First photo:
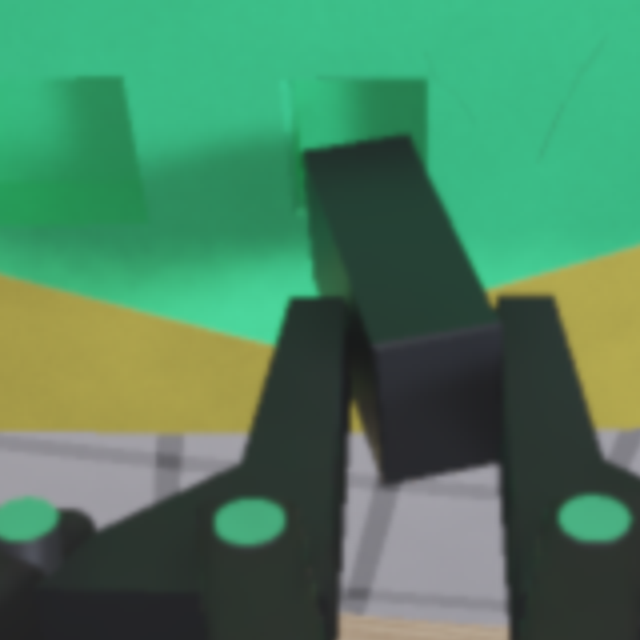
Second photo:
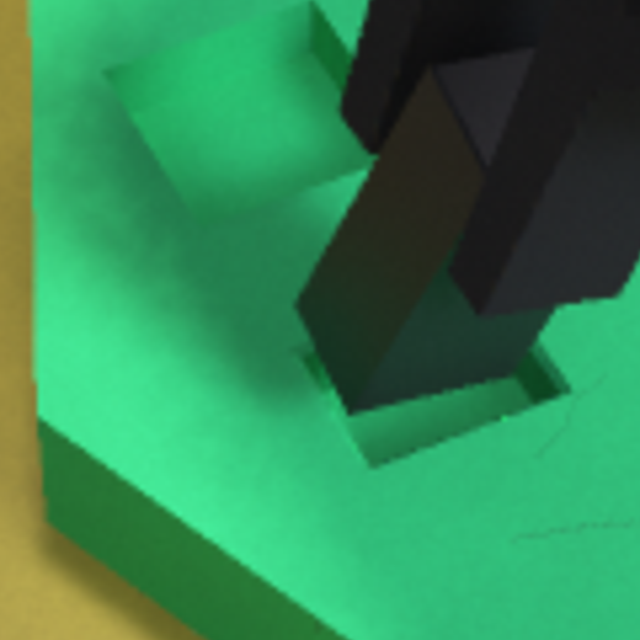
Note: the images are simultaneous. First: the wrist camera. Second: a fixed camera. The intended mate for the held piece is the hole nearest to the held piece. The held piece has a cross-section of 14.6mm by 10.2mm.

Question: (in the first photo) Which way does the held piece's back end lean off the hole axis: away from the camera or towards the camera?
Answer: Towards
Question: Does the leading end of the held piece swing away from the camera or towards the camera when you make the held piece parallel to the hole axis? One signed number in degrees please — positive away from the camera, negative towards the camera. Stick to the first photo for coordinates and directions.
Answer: -14
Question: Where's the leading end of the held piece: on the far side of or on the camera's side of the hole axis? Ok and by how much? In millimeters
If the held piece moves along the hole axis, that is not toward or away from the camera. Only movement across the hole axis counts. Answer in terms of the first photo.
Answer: 2.8 mm to the far side
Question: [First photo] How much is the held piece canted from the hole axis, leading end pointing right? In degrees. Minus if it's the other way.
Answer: -13
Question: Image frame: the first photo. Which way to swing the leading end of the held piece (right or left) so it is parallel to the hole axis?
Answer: Right
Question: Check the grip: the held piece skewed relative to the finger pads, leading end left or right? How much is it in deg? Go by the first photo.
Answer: 14° left
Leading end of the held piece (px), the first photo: (359, 206)
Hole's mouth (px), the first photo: (357, 150)
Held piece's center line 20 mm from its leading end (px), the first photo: (407, 327)
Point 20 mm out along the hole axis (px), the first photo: (352, 307)
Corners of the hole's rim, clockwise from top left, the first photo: (288, 85), (420, 83), (422, 210), (299, 212)
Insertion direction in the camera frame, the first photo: [0.00, -0.71, 0.70]
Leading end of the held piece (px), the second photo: (401, 343)
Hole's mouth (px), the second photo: (430, 370)
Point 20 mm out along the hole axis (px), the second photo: (438, 196)
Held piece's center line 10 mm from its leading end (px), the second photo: (445, 272)
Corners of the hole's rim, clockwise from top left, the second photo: (300, 351), (488, 282), (562, 388), (370, 461)
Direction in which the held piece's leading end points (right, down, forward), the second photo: [-0.30, 0.51, 0.81]
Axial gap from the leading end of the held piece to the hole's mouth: 4.8 mm
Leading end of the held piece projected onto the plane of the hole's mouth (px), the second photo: (399, 383)
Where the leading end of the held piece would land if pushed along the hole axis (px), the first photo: (360, 170)
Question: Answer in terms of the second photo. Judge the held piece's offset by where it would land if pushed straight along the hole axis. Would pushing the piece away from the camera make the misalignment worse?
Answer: No
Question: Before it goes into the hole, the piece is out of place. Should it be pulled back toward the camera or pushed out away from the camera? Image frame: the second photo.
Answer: Pushed out
